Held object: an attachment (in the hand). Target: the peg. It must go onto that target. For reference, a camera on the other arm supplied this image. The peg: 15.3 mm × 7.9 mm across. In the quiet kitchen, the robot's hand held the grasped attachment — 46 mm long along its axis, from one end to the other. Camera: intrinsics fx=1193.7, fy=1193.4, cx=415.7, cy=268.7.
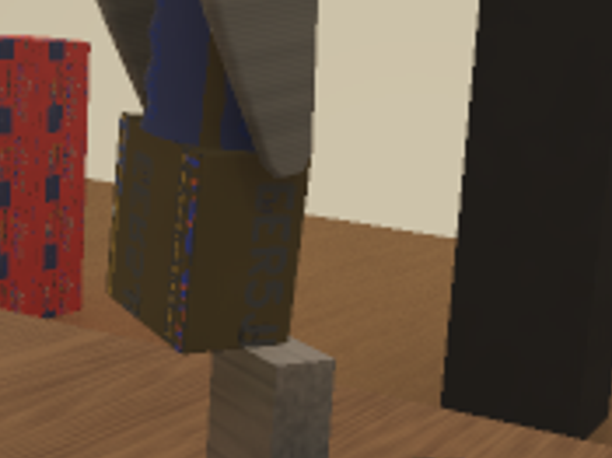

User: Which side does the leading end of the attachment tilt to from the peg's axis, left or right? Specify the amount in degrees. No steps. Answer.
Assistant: 3 degrees left

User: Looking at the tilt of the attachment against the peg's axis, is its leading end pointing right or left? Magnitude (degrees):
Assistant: 3 degrees left

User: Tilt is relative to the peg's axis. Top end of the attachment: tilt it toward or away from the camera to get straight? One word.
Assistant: away

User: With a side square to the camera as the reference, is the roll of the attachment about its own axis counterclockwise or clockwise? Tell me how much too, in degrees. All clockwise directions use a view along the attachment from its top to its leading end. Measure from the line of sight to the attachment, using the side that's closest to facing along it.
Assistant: 28 degrees counterclockwise

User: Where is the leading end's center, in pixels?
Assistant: (194, 318)

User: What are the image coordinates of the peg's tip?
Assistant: (272, 345)

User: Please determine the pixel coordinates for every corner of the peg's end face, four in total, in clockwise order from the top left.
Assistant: (213, 331), (269, 326), (335, 359), (276, 365)

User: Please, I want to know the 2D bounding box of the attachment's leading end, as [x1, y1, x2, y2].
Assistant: [102, 286, 291, 356]

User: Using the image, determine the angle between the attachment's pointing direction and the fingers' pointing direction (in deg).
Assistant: 16

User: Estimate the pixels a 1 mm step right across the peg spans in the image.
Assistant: 8.5

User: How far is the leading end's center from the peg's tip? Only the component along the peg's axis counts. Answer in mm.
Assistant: 3 mm

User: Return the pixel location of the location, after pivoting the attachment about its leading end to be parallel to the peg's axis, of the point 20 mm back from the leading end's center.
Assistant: (203, 149)

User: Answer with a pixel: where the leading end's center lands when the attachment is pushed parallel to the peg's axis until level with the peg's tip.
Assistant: (193, 338)
